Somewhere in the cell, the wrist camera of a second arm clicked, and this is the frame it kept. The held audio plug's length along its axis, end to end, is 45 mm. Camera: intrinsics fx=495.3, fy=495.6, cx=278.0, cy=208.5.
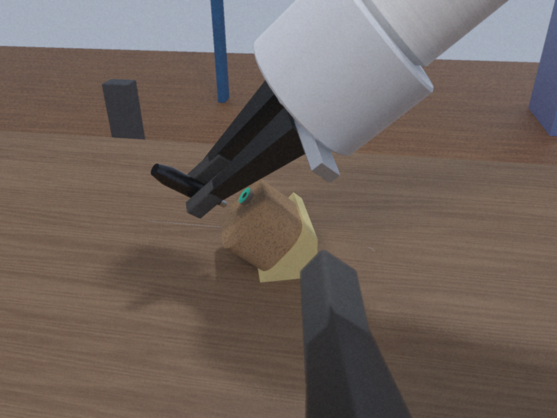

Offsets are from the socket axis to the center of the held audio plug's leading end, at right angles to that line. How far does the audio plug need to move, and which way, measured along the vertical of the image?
9.9 mm toward the top

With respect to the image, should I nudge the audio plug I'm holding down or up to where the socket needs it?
up

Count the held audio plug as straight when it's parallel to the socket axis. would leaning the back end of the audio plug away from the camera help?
yes

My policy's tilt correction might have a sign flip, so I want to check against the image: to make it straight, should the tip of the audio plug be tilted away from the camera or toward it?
The tip should be tilted toward the camera.

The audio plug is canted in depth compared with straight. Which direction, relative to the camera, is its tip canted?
Away from the camera

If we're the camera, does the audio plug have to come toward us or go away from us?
away from us

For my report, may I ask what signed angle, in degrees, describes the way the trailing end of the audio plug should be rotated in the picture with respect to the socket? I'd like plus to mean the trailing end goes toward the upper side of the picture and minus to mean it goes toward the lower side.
+5°
